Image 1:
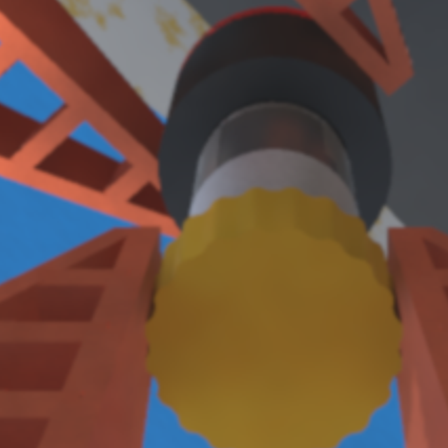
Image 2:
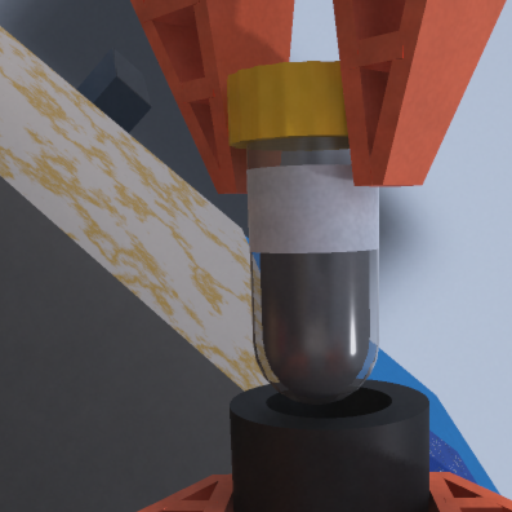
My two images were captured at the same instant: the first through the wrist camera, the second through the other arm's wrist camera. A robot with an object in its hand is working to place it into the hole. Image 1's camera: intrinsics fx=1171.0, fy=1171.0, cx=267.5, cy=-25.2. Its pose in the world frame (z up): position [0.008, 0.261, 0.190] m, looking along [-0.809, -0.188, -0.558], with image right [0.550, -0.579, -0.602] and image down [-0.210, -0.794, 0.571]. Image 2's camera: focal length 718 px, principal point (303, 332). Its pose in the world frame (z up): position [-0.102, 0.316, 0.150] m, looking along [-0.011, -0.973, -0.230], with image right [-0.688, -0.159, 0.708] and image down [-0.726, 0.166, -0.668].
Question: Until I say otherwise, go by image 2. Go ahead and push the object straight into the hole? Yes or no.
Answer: No. Move the object 2 mm right and 2 mm away from the camera. Then push it straight in.
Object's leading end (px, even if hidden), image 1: (274, 151)
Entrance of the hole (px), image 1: (274, 169)
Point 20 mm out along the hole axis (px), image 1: (274, 243)
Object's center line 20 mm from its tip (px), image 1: (274, 222)
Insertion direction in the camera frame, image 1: [0.01, -0.23, 0.97]
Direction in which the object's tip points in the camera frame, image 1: [0.01, -0.23, 0.97]
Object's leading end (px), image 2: (317, 401)
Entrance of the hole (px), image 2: (328, 400)
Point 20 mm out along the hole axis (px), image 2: (326, 263)
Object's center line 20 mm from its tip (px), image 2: (314, 261)
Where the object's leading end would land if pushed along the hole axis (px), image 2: (317, 403)
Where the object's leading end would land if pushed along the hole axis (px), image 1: (274, 150)

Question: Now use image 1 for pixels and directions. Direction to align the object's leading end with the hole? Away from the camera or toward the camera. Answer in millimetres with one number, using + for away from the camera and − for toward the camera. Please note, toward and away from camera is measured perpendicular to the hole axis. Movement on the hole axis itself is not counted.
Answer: 3
